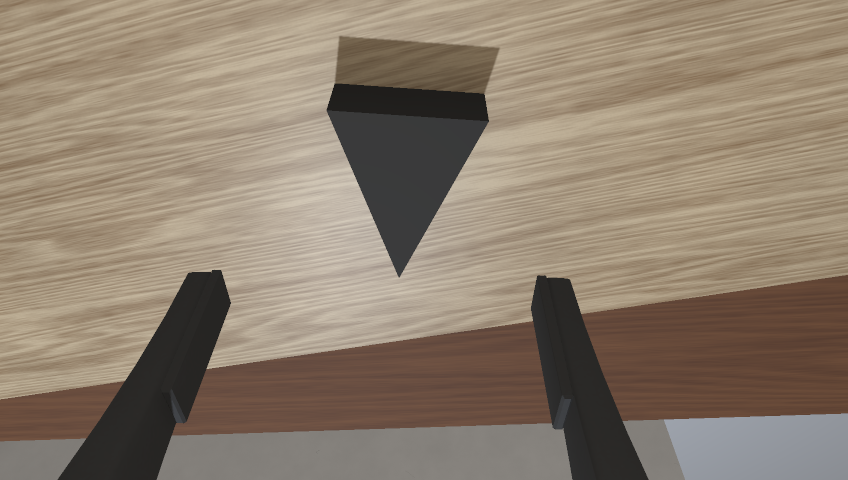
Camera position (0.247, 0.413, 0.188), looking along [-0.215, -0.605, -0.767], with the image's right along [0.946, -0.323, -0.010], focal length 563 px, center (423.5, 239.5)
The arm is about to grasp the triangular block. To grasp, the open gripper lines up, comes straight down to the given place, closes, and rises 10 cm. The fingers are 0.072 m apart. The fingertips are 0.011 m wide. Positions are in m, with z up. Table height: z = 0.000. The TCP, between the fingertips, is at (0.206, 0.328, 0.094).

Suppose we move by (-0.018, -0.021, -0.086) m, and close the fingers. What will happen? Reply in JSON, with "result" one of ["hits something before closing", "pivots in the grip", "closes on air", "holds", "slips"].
{"result": "holds"}
